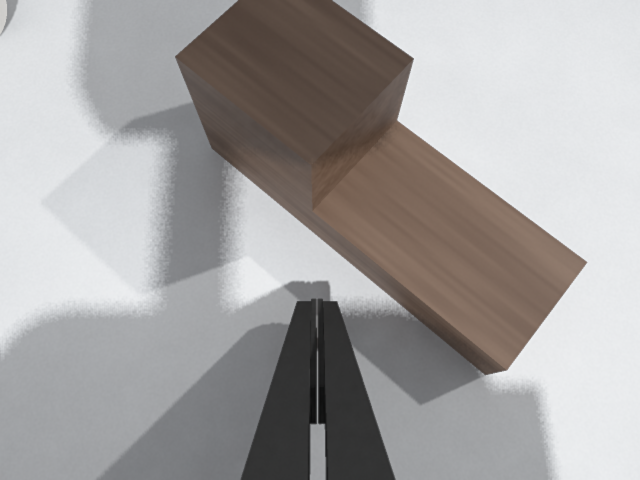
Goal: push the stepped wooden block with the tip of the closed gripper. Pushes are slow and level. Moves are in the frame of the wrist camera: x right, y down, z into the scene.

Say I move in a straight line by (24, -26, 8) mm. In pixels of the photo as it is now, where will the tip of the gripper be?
(418, 203)

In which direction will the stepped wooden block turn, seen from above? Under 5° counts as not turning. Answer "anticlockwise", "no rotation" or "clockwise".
anticlockwise

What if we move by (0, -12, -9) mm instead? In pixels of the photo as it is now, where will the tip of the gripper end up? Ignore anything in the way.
(316, 262)

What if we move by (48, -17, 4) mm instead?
(521, 238)

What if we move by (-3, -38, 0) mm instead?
(302, 145)
